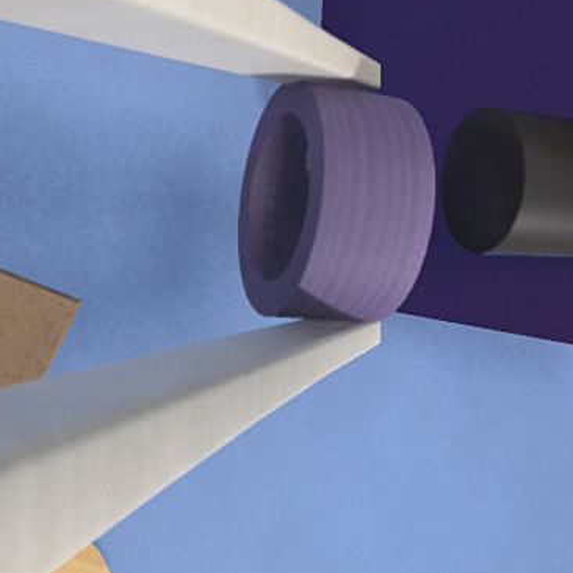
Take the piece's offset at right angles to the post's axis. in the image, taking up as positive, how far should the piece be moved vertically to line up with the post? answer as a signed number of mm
+4.3 mm
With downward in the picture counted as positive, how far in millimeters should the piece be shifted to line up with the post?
-4.3 mm
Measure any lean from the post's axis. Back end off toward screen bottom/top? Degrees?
Toward screen top, 3.3°
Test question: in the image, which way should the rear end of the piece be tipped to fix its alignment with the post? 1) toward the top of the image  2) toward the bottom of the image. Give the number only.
2
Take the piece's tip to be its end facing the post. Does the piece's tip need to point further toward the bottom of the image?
No
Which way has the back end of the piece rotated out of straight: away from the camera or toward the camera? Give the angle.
Away from the camera, 3.5°
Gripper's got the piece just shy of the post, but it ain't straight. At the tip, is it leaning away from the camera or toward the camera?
Toward
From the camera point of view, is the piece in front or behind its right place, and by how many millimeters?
Behind, 11.0 mm
